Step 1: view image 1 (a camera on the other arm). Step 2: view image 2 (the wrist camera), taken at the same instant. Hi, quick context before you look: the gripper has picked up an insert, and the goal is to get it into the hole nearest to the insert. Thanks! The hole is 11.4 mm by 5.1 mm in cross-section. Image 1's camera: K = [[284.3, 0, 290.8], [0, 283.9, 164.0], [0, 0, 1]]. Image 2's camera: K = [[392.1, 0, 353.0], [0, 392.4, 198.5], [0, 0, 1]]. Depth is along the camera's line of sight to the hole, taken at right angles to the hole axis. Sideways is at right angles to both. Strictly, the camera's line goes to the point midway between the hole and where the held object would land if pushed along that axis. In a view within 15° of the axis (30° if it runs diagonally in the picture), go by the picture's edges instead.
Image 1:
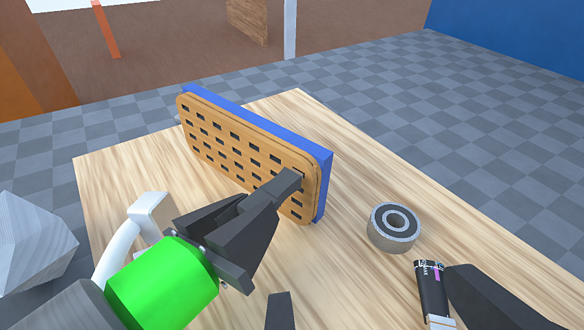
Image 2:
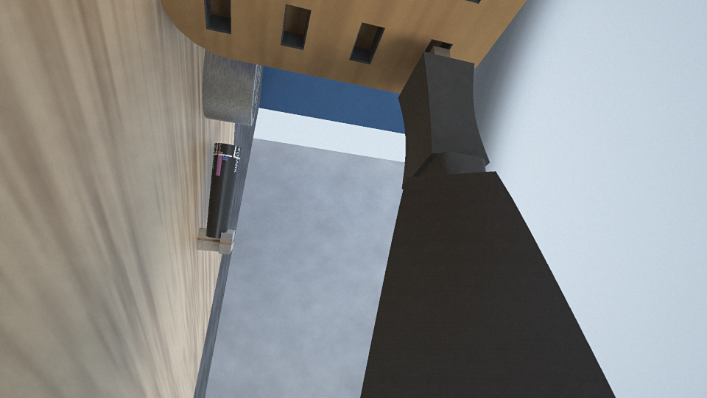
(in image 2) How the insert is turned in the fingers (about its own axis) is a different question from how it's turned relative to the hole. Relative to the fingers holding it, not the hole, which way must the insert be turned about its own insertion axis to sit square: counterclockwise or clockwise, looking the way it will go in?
Counterclockwise

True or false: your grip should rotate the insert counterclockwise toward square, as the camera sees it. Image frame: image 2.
True

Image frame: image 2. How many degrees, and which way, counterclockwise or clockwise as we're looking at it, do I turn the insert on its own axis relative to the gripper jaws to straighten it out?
25.1 degrees counterclockwise
